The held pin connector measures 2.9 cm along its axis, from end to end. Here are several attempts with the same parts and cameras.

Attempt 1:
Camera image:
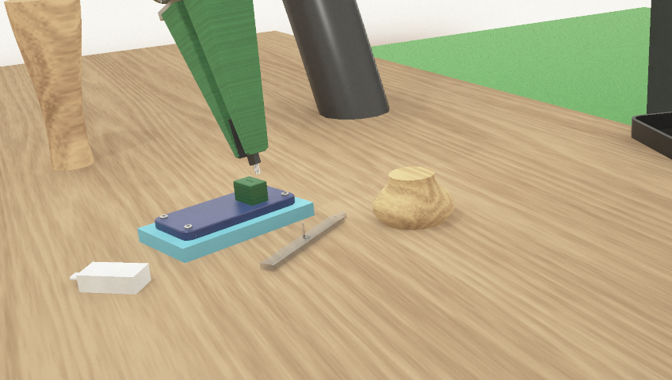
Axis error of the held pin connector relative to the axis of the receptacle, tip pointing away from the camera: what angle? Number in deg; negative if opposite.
-17

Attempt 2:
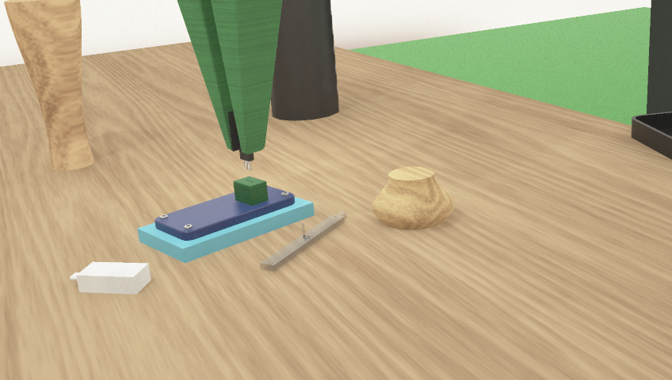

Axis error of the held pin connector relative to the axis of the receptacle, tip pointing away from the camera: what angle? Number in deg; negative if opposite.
0

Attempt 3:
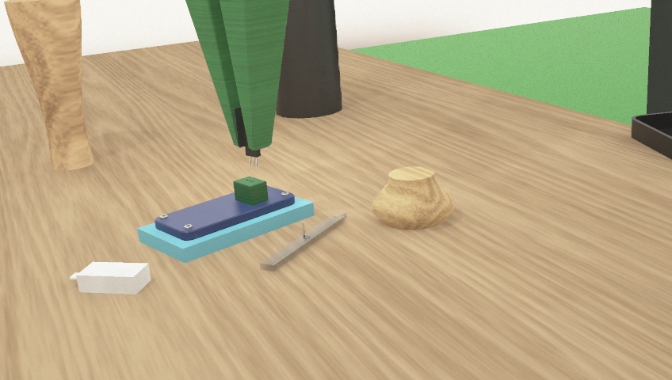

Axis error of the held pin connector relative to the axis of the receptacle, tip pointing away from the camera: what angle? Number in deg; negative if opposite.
2

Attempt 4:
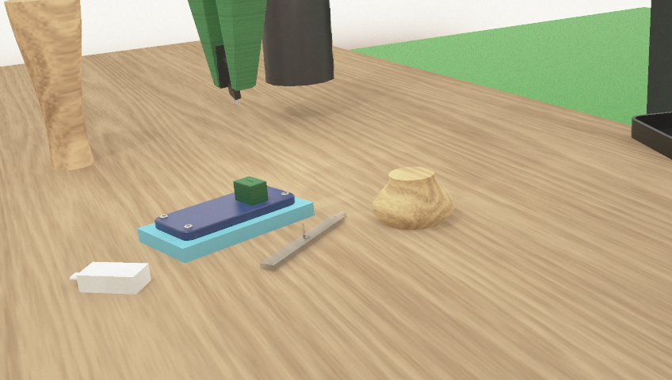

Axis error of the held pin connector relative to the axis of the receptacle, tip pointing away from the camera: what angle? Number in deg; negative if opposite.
17

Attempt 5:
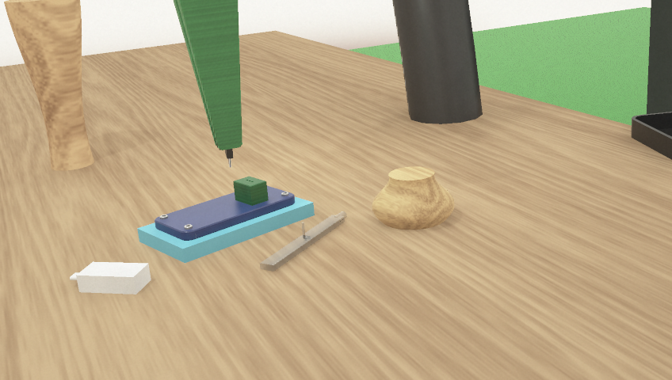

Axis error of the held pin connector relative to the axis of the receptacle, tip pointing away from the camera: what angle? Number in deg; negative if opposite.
9

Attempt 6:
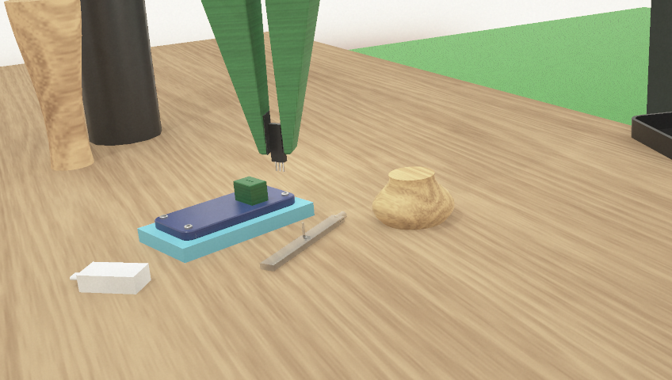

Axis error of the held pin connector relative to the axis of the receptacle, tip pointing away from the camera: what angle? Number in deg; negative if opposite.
0
